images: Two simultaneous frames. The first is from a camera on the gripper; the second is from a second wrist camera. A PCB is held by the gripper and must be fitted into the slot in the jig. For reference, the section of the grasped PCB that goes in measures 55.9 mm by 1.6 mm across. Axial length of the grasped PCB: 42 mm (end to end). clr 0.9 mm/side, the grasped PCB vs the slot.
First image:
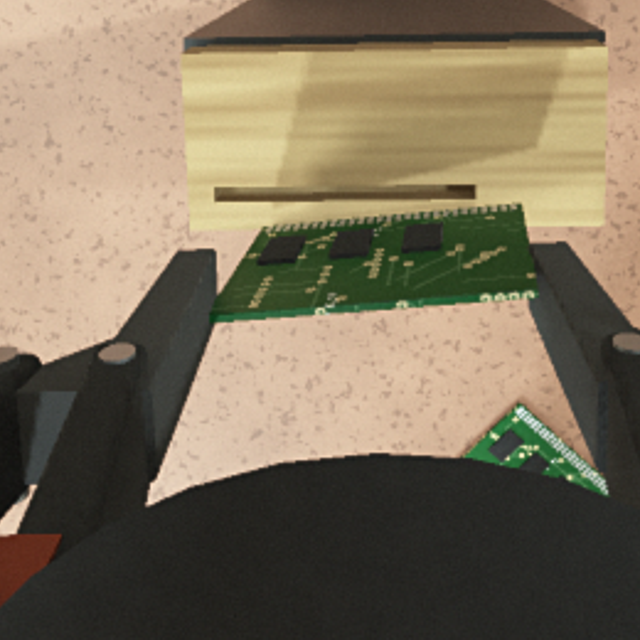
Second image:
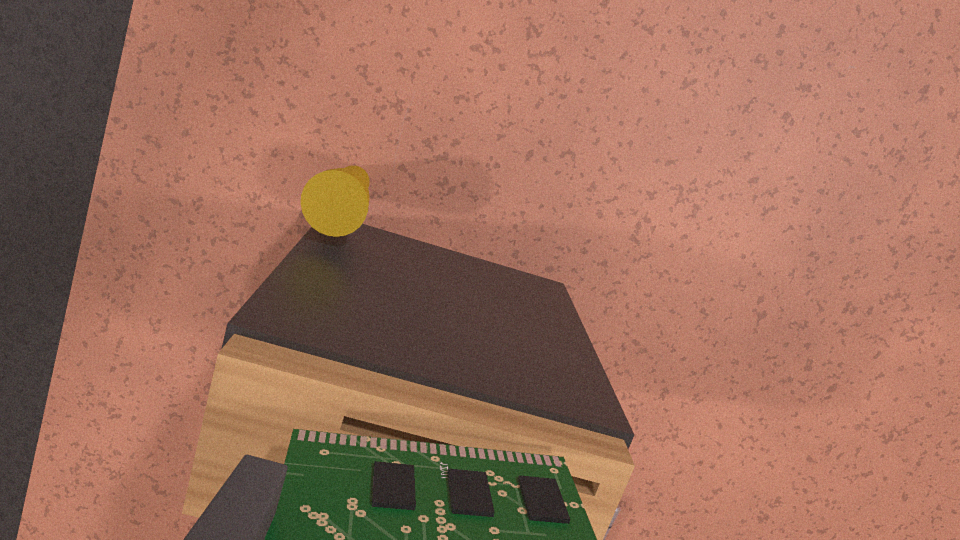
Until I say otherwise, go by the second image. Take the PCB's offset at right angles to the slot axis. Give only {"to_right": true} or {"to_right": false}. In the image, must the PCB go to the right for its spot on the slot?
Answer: {"to_right": true}
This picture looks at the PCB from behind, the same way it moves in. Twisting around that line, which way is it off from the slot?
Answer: Counterclockwise.
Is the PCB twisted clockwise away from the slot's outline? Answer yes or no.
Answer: No
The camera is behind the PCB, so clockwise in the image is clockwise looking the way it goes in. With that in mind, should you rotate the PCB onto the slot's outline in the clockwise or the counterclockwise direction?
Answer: Rotate it in the clockwise direction.
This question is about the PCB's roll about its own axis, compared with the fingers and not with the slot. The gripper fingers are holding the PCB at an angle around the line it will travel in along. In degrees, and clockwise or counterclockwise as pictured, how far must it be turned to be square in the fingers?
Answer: 6.7 degrees, clockwise
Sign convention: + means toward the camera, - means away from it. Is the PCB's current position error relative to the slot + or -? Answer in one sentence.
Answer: The error is +.
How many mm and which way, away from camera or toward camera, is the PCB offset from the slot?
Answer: 6 mm toward the camera.
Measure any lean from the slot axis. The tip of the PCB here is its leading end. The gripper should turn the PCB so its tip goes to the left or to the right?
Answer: So the tip goes to the right.
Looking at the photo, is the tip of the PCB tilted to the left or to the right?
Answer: To the left.
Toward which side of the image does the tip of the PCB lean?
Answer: Left
